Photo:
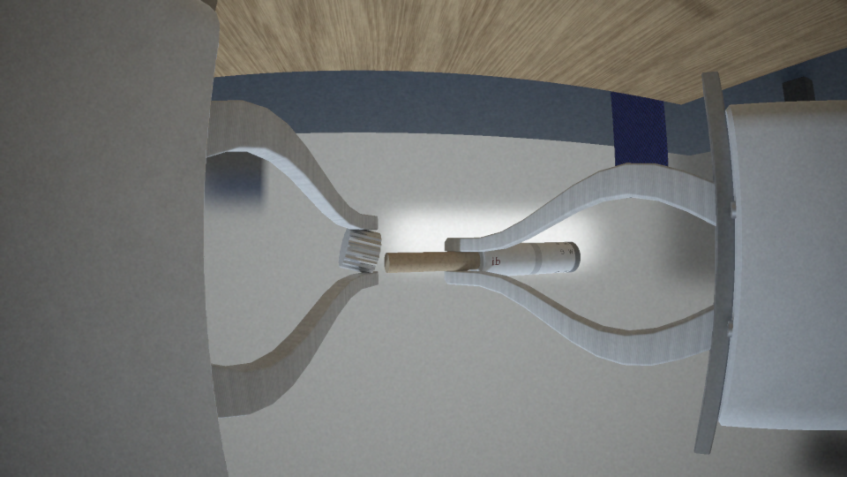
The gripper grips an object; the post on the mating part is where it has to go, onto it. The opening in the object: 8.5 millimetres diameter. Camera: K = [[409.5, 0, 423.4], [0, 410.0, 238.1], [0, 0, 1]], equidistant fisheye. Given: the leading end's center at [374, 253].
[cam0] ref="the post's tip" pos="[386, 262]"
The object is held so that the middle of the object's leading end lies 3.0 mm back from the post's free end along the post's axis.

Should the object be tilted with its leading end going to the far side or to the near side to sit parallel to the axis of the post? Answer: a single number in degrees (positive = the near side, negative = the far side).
1
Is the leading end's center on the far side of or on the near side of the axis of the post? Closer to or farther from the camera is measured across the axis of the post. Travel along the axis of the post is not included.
Far side
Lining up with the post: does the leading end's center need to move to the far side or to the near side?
Near side
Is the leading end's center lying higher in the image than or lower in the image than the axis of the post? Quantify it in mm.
3.9 mm higher
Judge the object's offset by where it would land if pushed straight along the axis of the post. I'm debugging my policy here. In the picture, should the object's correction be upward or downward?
Downward
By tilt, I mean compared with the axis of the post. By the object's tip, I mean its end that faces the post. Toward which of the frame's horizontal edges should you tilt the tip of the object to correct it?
Toward the top edge
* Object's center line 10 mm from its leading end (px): [351, 248]
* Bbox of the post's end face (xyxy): [384, 252, 389, 273]
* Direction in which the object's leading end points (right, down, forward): [0.91, 0.23, 0.34]
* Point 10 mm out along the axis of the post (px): [362, 263]
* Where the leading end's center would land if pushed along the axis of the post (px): [381, 253]
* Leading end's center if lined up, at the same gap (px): [379, 263]
